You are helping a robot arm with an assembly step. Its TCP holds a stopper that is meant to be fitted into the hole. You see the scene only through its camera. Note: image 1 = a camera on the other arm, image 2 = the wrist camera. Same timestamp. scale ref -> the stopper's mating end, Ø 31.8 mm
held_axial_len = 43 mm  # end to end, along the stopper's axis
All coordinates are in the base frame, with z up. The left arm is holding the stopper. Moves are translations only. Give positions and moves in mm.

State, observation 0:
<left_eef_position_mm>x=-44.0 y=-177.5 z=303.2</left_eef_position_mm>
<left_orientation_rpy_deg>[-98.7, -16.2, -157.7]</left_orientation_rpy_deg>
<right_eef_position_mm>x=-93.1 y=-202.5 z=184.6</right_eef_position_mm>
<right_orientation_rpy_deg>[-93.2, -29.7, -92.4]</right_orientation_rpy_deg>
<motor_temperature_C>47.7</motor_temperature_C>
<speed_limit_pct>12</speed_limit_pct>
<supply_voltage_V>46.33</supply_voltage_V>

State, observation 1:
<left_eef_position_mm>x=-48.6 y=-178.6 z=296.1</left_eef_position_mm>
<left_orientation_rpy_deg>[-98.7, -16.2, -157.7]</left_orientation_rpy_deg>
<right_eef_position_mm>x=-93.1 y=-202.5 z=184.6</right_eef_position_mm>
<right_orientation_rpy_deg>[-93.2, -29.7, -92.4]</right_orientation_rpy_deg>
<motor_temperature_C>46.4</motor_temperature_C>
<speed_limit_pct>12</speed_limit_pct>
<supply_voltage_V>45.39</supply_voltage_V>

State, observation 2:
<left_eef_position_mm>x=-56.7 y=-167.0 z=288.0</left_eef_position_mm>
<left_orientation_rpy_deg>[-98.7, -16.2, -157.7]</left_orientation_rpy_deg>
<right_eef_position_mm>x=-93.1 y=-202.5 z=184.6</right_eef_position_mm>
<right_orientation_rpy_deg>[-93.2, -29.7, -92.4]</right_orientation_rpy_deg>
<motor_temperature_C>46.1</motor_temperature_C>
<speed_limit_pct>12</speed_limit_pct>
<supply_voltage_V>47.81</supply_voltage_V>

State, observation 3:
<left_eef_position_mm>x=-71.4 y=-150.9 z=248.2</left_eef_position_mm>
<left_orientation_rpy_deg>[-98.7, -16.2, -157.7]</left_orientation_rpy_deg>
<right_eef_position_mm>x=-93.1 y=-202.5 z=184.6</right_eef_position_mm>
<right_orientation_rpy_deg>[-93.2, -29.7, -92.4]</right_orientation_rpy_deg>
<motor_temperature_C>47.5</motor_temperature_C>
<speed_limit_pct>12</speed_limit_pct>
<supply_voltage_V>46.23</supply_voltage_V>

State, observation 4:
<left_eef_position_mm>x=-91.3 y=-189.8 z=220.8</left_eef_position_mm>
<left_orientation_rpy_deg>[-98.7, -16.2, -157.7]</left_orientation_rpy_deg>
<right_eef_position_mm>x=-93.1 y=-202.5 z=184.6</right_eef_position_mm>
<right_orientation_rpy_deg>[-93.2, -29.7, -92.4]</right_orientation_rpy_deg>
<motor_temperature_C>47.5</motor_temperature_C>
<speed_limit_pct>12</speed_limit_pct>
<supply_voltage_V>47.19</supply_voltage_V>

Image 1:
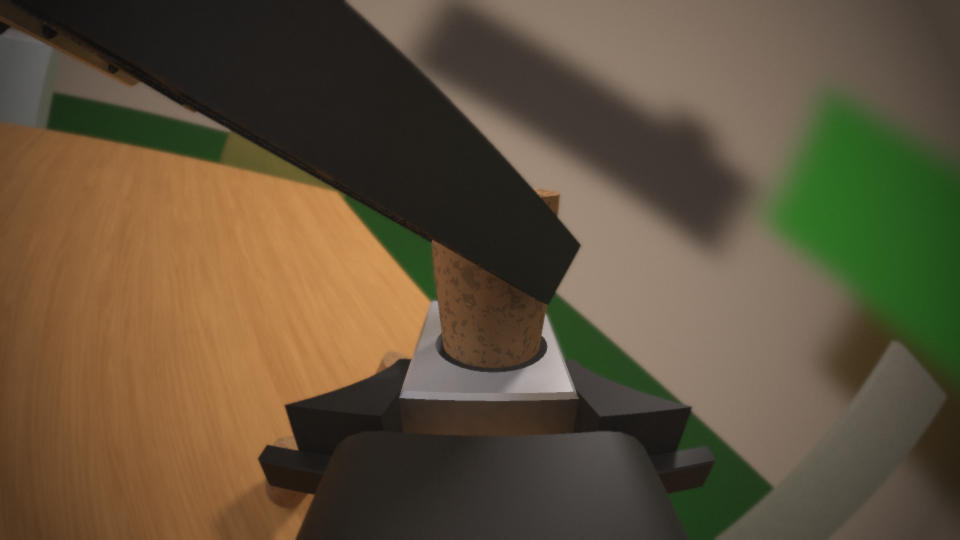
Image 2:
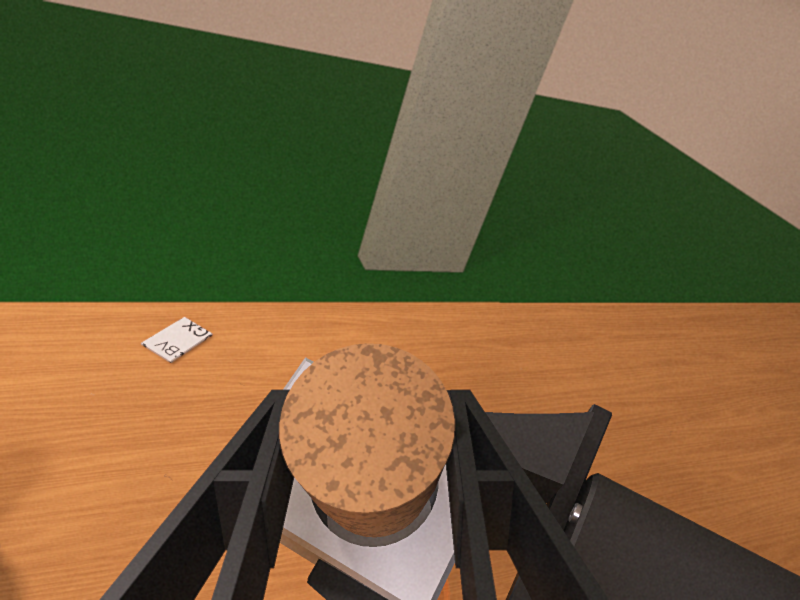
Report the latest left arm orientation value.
[-98.7, -16.2, -157.7]
